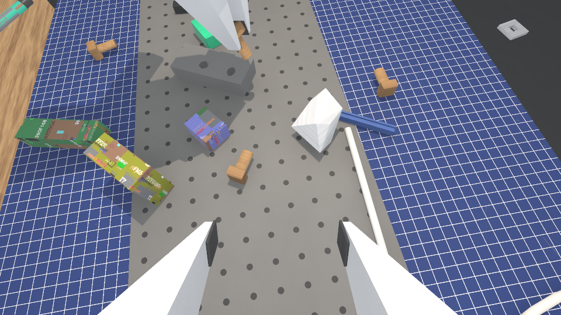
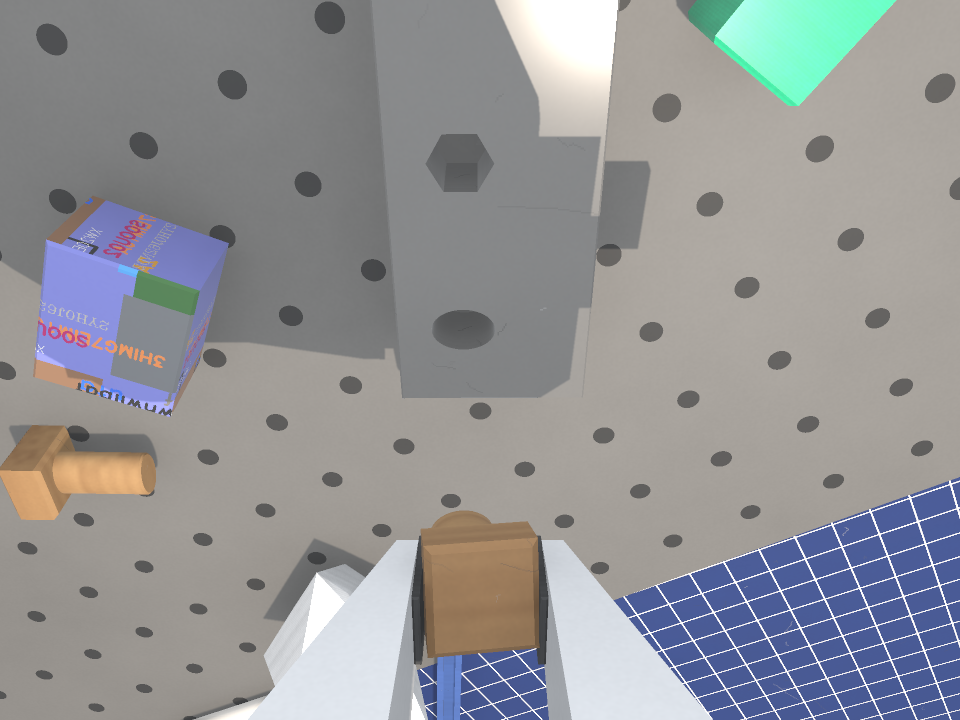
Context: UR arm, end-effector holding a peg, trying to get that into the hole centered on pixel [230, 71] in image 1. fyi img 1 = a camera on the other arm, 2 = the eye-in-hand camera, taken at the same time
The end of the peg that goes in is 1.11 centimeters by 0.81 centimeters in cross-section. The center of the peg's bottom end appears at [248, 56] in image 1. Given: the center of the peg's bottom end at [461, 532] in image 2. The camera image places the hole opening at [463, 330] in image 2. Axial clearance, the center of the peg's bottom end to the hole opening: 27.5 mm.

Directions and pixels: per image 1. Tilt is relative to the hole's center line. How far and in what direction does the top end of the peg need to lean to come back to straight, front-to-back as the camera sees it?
24° toward the camera

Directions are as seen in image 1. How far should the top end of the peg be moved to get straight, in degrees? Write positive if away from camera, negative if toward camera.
-24°

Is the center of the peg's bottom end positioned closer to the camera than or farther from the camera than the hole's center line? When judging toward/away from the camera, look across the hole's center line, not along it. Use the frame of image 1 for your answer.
closer

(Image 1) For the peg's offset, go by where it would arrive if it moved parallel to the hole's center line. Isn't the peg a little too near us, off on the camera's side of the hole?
Yes

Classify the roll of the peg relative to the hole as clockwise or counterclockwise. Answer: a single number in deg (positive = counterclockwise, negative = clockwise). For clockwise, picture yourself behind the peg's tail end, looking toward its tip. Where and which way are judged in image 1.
0

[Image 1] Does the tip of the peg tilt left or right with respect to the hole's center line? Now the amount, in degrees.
right, 20°

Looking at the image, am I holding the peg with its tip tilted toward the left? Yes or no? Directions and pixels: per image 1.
No
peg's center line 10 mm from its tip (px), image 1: [242, 47]
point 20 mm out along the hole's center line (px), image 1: [226, 57]
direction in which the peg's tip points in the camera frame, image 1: [0.47, 0.61, 0.63]
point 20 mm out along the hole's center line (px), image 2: [461, 396]
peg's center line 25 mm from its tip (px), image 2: [479, 587]
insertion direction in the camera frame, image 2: [0.00, -0.57, 0.82]
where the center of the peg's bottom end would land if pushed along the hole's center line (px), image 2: [464, 429]
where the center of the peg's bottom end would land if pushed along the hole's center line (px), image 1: [252, 76]

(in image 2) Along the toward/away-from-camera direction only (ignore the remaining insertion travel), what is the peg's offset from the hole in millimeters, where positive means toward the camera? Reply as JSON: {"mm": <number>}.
{"mm": -24.1}

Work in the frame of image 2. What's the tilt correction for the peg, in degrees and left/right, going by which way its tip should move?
6° right

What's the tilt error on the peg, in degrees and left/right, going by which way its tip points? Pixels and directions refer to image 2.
6° left
